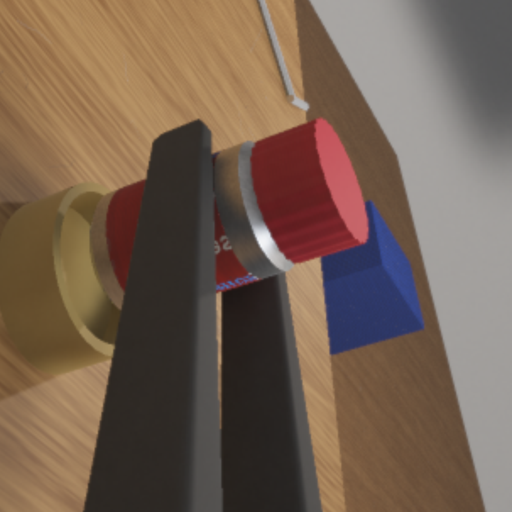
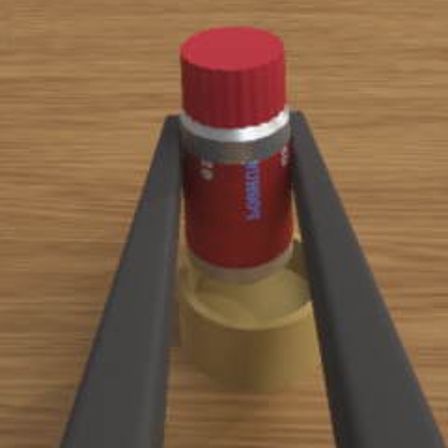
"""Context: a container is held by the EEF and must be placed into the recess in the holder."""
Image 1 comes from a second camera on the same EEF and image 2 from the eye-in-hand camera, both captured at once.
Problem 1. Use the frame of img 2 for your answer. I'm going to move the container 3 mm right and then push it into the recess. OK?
Yes. It's already straight, so go ahead.
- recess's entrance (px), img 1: (105, 264)
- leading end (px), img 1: (119, 254)
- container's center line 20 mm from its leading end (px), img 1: (211, 223)
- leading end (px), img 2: (239, 253)
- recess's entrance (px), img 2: (254, 271)
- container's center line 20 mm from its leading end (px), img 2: (236, 164)
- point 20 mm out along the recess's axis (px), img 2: (251, 182)
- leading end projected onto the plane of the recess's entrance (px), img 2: (240, 276)
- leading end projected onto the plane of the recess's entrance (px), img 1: (96, 262)
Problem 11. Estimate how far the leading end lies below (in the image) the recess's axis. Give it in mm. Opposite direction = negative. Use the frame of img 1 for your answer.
-1
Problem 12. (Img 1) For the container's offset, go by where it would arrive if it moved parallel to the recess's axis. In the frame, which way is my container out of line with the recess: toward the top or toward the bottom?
top
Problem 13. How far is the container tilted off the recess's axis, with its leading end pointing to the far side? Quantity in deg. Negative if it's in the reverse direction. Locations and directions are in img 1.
1
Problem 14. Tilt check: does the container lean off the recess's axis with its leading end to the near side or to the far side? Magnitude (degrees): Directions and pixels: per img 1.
1° to the far side
